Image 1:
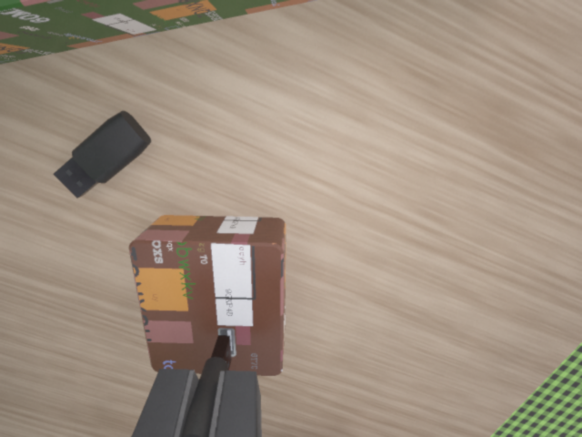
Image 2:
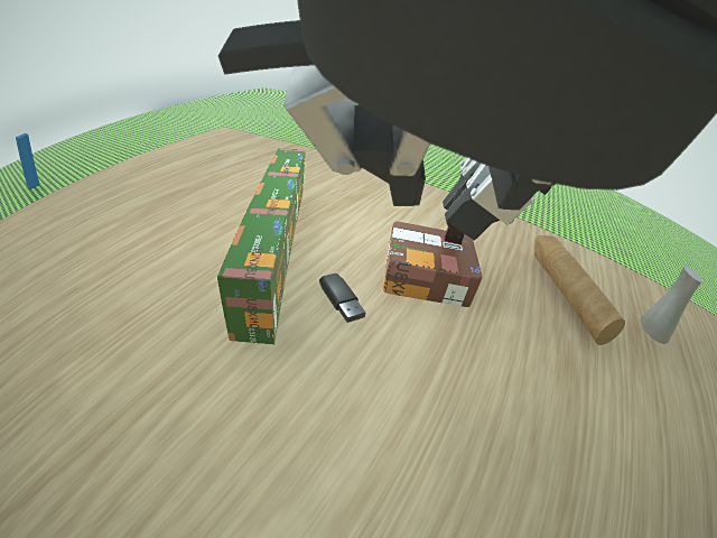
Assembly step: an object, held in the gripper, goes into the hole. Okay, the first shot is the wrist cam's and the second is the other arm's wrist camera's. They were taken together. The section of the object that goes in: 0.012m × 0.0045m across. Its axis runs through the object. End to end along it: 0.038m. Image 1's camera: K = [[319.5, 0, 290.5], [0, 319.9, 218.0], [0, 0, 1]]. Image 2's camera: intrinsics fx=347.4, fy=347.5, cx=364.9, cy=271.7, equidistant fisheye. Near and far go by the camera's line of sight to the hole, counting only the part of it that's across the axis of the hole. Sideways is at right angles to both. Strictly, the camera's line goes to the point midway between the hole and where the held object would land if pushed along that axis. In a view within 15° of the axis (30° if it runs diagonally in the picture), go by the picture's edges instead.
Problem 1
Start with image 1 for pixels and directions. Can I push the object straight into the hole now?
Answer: No. Move the object 1.0 mm to the far side. Then guide it straight in.

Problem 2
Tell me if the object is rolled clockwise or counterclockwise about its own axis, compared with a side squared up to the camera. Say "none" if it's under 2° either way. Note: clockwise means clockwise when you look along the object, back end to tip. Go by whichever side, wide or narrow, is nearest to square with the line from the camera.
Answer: counterclockwise

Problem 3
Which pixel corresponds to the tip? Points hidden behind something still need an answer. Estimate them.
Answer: x=225, y=347

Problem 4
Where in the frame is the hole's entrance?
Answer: x=227, y=342

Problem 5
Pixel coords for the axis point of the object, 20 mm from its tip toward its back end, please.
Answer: x=211, y=393

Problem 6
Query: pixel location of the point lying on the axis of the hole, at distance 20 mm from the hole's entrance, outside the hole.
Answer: x=214, y=386

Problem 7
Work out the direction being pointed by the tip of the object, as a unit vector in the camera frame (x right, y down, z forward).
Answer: [0.02, -0.37, 0.93]

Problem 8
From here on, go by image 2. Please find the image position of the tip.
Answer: x=452, y=241

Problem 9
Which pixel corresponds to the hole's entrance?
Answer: x=452, y=246

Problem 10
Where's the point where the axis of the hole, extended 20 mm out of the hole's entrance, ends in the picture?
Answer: x=460, y=221

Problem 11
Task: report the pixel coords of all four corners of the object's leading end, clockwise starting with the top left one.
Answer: x=444, y=238, x=460, y=241, x=461, y=244, x=444, y=241

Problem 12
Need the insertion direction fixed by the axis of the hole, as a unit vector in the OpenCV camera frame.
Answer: [-0.13, 0.79, 0.60]

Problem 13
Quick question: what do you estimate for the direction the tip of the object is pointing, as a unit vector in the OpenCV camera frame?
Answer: [-0.13, 0.78, 0.61]

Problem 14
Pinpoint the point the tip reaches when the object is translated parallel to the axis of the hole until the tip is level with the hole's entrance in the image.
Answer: x=451, y=245

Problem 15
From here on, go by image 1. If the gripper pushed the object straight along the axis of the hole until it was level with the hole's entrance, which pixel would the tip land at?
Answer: x=227, y=340
